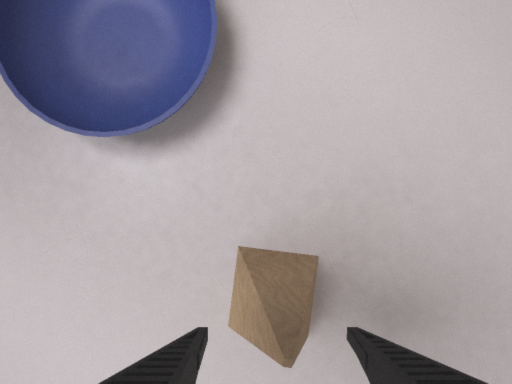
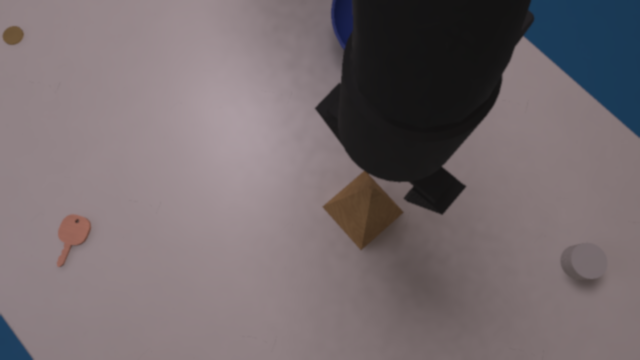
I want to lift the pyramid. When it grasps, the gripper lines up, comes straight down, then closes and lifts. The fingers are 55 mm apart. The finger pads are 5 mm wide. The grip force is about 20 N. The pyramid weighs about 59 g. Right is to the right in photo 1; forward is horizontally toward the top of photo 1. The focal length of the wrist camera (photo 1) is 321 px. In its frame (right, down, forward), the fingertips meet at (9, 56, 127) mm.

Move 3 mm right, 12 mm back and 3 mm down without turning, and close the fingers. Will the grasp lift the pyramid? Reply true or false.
true

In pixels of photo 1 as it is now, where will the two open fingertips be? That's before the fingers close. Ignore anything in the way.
(216, 360) and (351, 359)
